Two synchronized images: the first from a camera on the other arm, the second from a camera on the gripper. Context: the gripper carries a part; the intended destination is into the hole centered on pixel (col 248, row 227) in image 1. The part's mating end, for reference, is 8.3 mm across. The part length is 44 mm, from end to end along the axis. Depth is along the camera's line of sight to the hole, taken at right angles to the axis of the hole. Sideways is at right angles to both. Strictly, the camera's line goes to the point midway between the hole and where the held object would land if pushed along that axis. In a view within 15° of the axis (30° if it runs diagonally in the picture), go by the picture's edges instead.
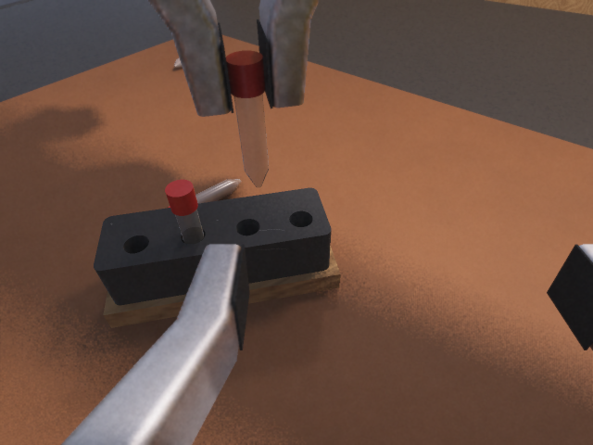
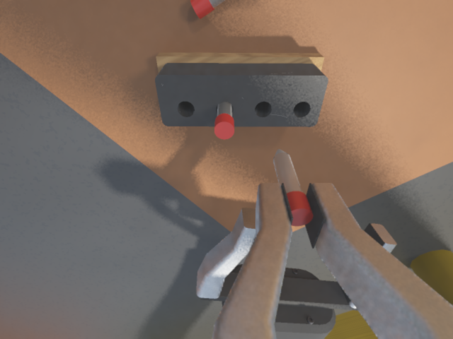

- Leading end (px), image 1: (258, 185)
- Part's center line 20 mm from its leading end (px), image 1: (252, 135)
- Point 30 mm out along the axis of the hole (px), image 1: (239, 167)
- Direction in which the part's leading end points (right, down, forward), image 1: [0.02, 0.72, 0.70]
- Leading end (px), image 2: (279, 150)
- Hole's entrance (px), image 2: (263, 109)
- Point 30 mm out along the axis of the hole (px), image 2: (270, 136)
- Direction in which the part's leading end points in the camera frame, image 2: [0.00, -0.62, 0.78]
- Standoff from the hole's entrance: 28.2 mm
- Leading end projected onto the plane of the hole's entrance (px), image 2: (271, 124)
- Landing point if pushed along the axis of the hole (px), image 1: (264, 241)
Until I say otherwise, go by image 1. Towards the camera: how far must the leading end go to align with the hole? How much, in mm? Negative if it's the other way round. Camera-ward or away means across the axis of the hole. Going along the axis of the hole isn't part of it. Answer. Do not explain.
-9.3
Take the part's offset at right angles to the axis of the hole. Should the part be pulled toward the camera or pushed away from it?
pushed
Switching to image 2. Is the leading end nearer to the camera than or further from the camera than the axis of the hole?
Further
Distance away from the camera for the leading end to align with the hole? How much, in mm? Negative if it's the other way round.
-10.9
